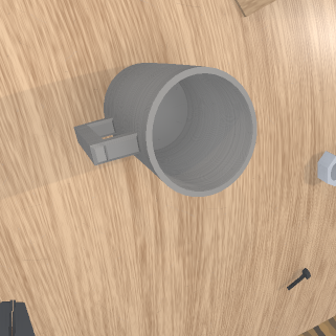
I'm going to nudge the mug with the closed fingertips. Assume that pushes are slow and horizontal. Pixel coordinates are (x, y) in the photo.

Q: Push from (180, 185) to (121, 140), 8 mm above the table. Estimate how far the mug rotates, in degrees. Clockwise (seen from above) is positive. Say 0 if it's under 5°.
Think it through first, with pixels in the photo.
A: In the photo, it goes mostly left.
The center of mass is at (160, 119). Projected to the push's height, it's at (144, 112).
The push's line passes below the center of mass.
Pushing left, below the center of mass, turns it clockwise.
Answer: 29
